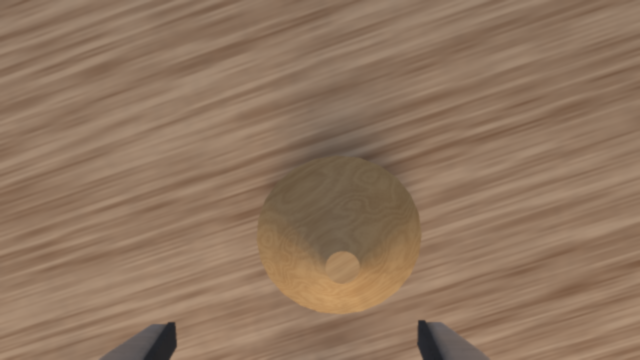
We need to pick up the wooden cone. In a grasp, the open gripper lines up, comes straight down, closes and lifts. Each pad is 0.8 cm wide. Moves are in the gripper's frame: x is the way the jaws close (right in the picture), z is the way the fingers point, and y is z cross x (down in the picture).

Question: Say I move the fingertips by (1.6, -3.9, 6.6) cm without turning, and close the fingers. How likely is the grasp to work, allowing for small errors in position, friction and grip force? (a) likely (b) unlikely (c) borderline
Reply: b

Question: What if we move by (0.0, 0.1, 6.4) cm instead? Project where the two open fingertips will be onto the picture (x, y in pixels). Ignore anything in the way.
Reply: (222, 261) and (387, 260)

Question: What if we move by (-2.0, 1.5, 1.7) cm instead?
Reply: (136, 351) and (346, 349)

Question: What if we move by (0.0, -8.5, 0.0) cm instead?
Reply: (155, 34) and (426, 31)

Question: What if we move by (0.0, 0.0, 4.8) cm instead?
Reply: (213, 272) and (393, 271)

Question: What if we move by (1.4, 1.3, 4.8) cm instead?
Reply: (250, 304) and (427, 302)

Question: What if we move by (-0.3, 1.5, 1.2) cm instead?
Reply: (180, 358) and (397, 356)
